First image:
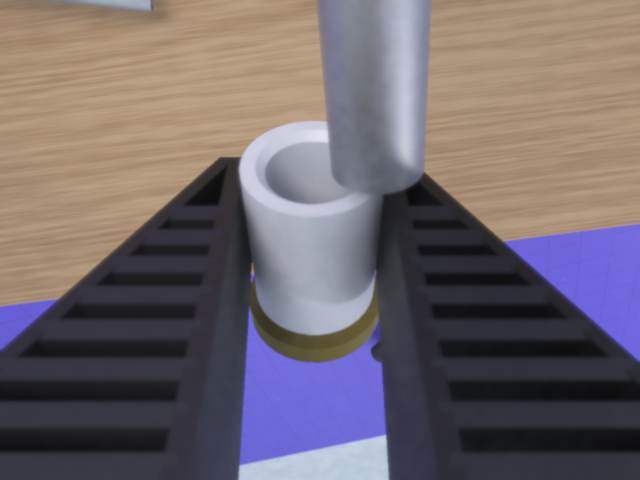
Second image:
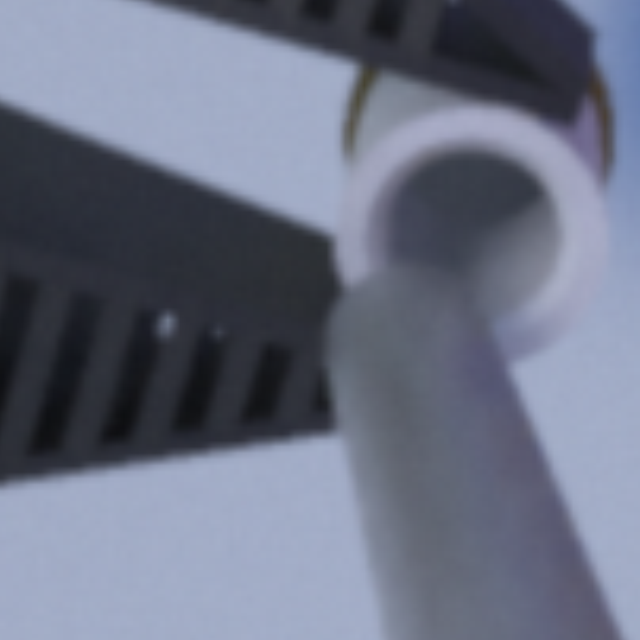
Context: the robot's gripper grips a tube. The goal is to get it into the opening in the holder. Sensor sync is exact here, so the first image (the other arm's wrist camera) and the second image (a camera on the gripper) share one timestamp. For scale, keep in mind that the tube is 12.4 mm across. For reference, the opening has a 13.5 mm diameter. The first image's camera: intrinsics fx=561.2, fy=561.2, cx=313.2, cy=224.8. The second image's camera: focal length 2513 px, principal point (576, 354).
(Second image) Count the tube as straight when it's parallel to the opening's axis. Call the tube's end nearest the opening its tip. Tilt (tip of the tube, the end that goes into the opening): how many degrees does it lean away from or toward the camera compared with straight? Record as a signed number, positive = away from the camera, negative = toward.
3°
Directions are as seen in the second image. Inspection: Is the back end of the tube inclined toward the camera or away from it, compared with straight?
The back end is inclined 3° toward the camera.
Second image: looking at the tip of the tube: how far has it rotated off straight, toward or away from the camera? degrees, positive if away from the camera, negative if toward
+3°
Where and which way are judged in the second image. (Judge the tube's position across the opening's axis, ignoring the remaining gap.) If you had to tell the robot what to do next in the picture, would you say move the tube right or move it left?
I'd say move it right.
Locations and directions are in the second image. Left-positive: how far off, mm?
3.9 mm
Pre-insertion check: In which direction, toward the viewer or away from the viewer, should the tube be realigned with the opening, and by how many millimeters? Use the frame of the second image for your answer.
Toward the viewer, 8.0 mm
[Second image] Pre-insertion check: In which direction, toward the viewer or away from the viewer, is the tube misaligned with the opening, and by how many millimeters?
Away from the viewer, 8.0 mm
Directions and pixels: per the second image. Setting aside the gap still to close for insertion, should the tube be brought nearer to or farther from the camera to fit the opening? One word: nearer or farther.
nearer
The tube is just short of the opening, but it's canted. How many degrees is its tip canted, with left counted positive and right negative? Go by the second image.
+8°
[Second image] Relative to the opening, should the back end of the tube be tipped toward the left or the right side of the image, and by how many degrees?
Toward the left side, 8 degrees
